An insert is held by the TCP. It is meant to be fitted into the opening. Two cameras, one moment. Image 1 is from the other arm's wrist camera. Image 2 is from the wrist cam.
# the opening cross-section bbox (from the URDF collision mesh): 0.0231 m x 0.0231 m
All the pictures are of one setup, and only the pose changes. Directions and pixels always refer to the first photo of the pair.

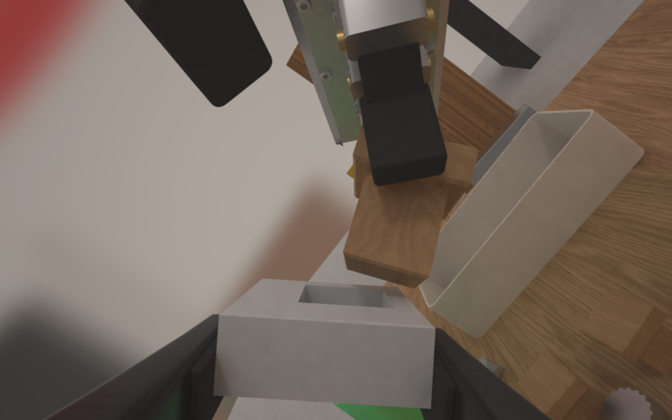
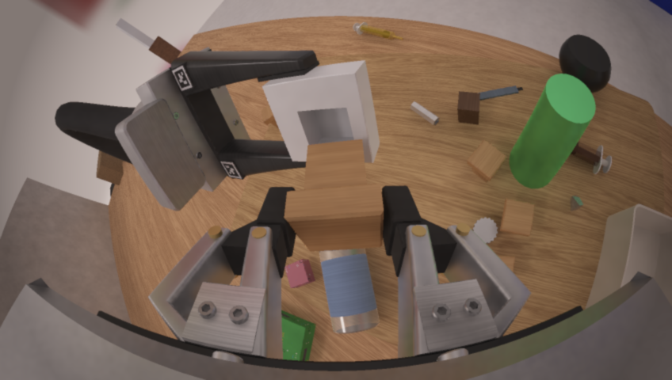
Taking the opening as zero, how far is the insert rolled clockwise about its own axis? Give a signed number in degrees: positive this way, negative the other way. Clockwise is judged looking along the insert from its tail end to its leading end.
+7
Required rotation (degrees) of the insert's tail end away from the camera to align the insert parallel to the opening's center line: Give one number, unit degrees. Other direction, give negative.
-17
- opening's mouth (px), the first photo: (345, 295)
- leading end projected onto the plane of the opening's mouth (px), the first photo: (380, 294)
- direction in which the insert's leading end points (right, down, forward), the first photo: [-0.29, 0.91, -0.29]

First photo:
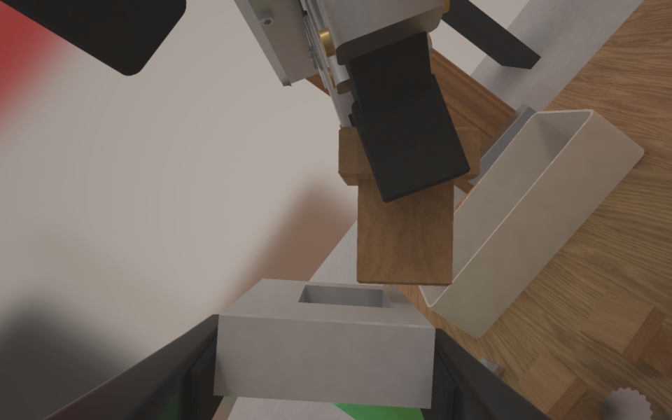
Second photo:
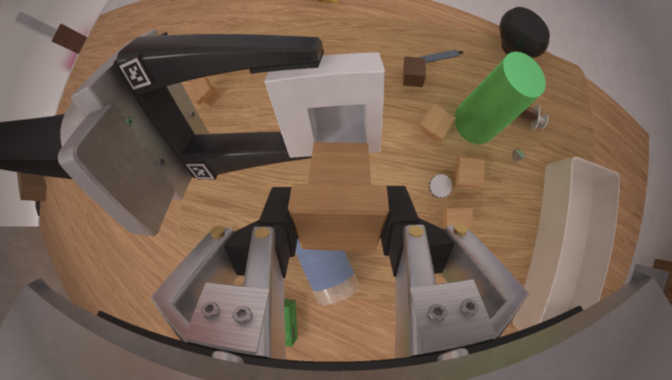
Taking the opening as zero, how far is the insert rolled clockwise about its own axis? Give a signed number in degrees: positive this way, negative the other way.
+4
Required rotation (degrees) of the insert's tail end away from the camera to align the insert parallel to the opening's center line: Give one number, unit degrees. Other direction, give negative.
+2
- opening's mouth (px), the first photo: (345, 295)
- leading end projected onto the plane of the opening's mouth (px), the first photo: (397, 298)
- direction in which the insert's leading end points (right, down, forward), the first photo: [-0.02, 1.00, 0.00]

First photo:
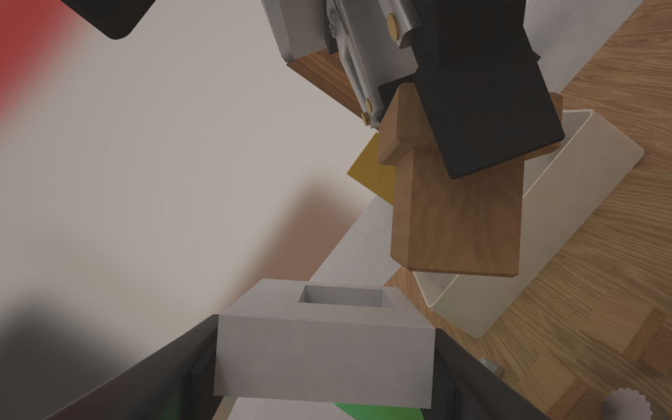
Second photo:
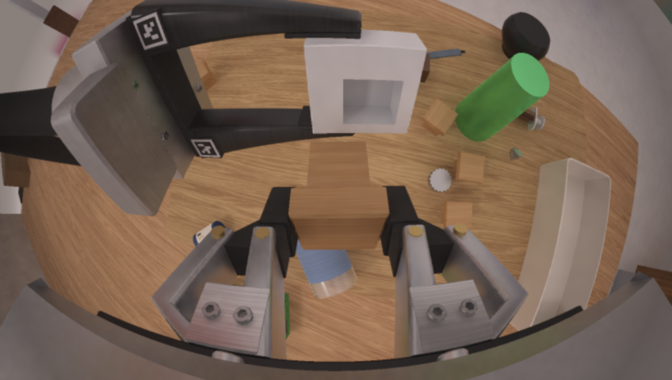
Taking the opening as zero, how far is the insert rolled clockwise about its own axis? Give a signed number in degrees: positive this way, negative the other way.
0
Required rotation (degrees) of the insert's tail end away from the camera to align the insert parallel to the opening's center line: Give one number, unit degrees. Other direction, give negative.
0
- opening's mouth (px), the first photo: (345, 295)
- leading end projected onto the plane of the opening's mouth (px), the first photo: (443, 313)
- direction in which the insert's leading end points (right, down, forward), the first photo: [-0.06, 1.00, -0.02]

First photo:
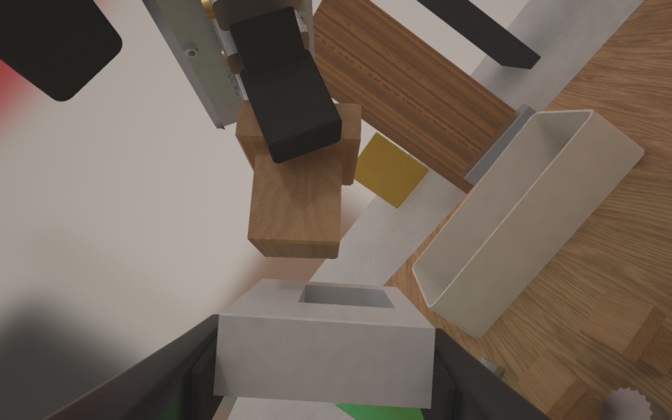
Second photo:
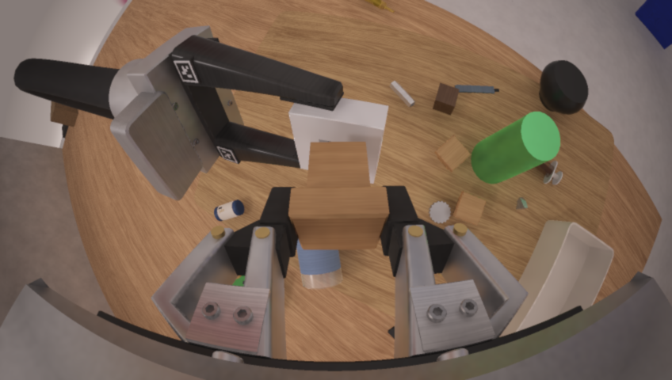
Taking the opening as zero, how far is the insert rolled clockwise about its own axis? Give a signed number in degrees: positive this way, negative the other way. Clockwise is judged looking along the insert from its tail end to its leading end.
0
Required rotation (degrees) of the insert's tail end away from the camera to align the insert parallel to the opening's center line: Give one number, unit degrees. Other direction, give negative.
-15
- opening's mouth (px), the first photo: (345, 295)
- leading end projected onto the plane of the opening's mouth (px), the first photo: (294, 291)
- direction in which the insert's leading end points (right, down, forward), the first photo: [-0.03, 0.96, -0.29]

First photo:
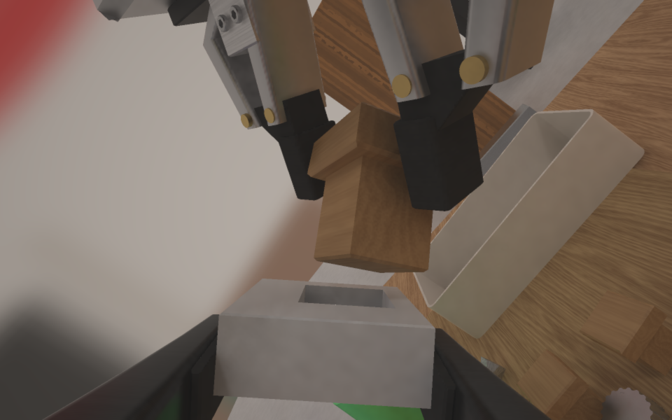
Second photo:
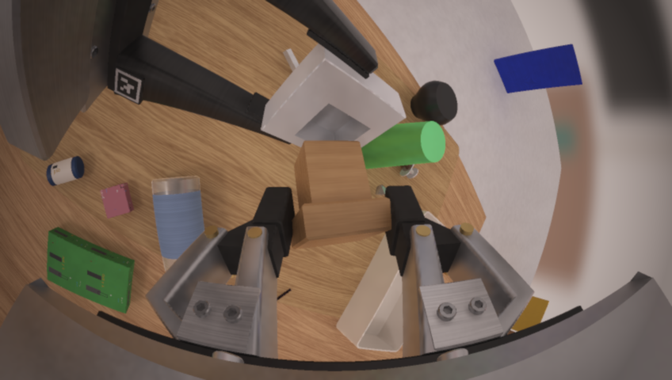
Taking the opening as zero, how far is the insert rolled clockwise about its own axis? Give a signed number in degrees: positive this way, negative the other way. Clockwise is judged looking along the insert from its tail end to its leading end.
-24
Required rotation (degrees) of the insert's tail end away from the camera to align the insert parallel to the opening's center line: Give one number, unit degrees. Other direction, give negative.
-13
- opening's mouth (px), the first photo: (345, 295)
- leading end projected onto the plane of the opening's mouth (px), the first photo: (365, 296)
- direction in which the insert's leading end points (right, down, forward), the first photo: [-0.14, 0.96, -0.24]

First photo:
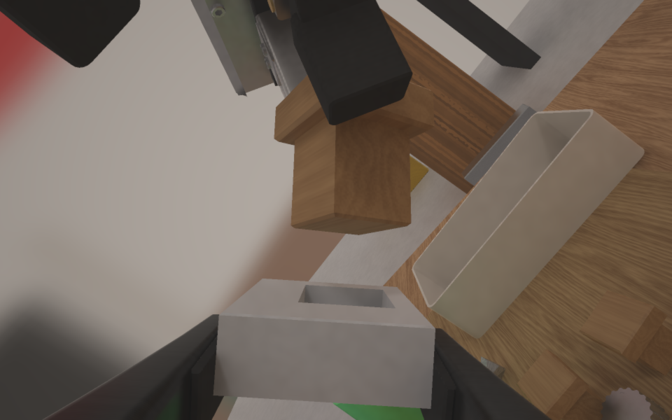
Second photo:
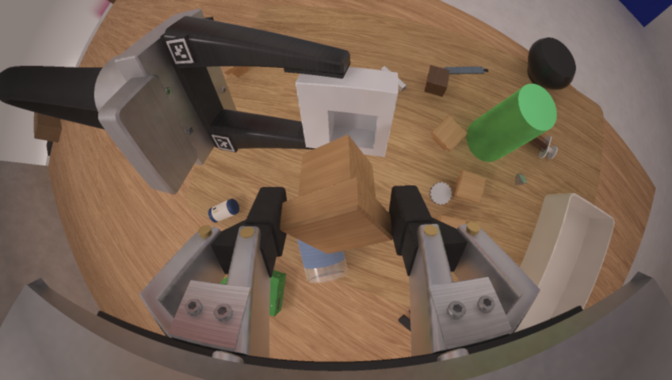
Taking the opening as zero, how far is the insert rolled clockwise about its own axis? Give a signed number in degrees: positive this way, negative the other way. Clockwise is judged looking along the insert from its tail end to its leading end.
-31
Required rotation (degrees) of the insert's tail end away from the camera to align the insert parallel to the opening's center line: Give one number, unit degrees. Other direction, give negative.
-10
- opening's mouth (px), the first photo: (345, 295)
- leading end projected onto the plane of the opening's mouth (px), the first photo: (344, 298)
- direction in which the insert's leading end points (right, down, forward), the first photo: [-0.02, 0.98, -0.20]
